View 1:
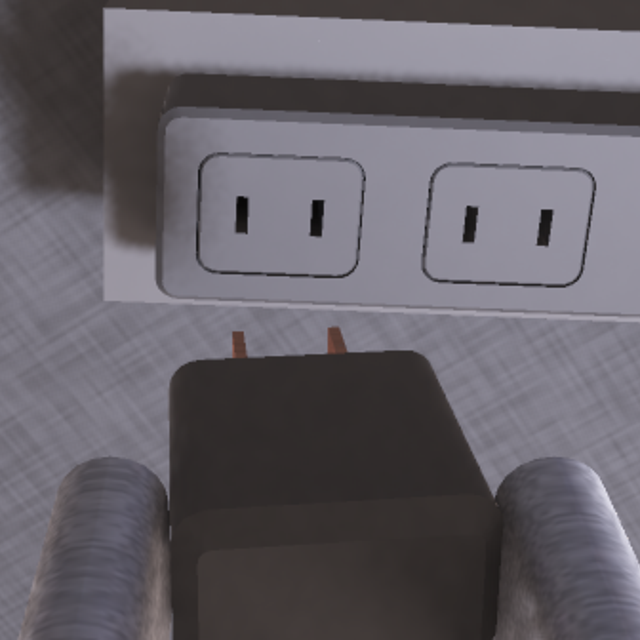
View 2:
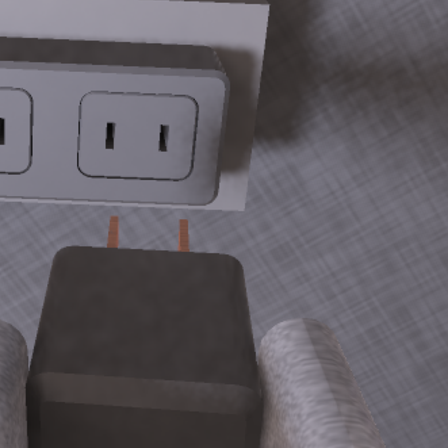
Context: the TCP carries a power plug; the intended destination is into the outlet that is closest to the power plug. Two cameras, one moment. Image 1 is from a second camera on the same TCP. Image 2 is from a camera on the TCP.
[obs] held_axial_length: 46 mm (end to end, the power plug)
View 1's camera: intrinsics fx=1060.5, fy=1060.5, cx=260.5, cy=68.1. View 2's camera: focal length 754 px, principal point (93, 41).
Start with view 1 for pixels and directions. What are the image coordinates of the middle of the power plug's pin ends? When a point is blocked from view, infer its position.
(285, 349)
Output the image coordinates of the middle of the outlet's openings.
(279, 216)
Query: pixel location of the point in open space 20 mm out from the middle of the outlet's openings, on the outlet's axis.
(281, 274)
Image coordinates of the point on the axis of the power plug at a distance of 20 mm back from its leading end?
(304, 436)
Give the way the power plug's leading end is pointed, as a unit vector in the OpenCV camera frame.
[-0.09, -0.24, 0.97]
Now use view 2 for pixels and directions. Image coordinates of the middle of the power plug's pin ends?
(148, 230)
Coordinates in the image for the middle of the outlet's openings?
(137, 137)
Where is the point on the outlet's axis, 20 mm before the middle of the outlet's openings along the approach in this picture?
(142, 177)
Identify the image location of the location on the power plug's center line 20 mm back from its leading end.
(145, 305)
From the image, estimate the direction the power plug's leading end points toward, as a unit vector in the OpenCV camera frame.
[0.09, -0.37, 0.93]
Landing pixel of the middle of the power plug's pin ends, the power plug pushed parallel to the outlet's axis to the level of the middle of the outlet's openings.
(136, 137)
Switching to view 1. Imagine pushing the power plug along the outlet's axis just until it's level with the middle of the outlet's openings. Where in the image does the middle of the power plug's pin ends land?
(280, 216)
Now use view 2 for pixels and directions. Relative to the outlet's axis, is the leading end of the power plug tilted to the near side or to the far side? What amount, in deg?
3° to the near side
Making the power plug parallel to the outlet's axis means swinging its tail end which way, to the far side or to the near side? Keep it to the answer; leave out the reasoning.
near side
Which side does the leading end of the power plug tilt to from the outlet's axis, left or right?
right
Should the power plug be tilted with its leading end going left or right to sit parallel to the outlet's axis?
left
